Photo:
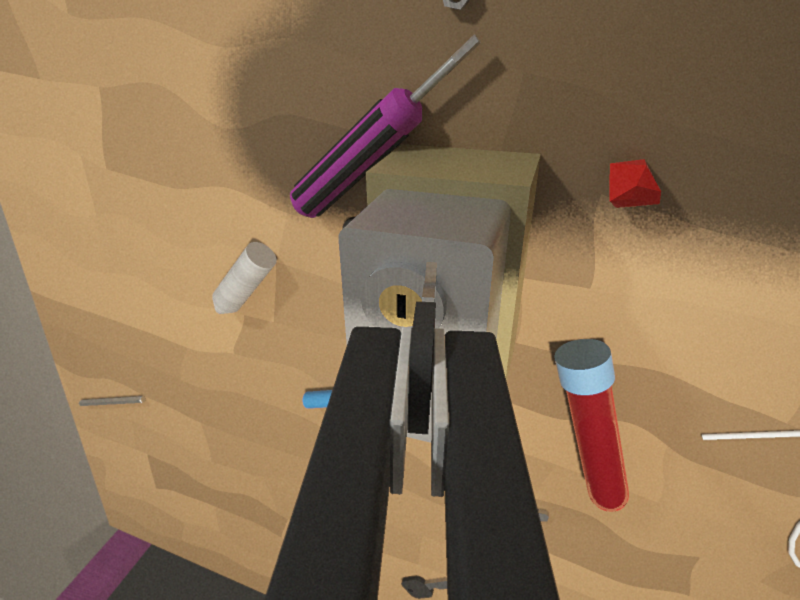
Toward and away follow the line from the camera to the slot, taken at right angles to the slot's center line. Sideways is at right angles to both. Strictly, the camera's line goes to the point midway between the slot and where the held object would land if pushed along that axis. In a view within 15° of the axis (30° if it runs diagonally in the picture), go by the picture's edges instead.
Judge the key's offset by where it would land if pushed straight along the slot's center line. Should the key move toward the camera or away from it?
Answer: away
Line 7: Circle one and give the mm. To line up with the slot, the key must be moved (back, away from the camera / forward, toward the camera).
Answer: Back, away from the camera, 21 mm
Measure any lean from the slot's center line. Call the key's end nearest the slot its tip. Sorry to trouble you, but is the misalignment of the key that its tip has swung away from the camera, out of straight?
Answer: Yes
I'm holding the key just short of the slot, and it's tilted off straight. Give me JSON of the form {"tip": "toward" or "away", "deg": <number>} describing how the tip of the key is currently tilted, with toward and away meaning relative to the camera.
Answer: {"tip": "away", "deg": 7}
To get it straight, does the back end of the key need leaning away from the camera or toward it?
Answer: Away from the camera
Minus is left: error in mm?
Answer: 2 mm
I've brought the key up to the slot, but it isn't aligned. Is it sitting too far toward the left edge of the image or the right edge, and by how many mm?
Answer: The right edge, 2 mm
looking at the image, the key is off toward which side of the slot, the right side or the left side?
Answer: the right side
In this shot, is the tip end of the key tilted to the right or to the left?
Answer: It's tilted to the left.
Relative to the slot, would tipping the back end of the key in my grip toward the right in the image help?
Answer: No
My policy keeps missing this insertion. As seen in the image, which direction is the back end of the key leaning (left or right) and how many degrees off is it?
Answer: Right, 10 degrees
